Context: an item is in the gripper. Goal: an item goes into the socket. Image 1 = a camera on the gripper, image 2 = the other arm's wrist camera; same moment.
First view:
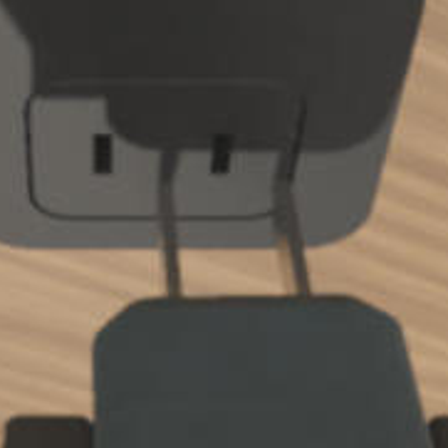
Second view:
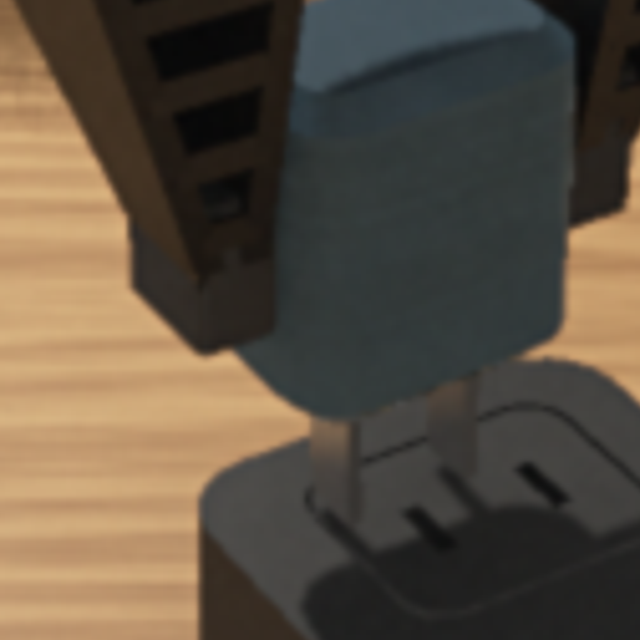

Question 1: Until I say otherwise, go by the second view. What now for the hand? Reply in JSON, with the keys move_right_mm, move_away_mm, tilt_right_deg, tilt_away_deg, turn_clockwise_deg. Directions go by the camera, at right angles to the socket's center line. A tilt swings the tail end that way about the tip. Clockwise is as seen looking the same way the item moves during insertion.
{"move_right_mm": 8.6, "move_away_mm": -0.5, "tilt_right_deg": 2, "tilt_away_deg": -1, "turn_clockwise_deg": 0}
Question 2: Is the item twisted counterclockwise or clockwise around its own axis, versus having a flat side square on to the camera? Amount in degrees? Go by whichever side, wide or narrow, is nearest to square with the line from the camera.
33.1 degrees counterclockwise
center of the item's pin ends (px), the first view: (222, 195)
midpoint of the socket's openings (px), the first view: (162, 154)
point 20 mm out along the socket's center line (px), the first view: (173, 331)
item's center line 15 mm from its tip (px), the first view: (239, 328)
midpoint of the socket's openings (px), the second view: (486, 506)
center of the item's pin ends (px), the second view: (394, 486)
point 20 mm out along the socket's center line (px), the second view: (496, 331)
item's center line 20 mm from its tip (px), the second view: (394, 308)
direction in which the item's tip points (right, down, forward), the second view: [0.02, 0.83, 0.56]
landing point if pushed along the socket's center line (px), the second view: (394, 497)
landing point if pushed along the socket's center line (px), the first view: (220, 185)
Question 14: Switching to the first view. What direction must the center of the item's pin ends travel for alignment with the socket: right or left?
left
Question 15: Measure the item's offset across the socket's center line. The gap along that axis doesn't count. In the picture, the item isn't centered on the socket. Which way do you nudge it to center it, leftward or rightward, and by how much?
Leftward, 6 mm
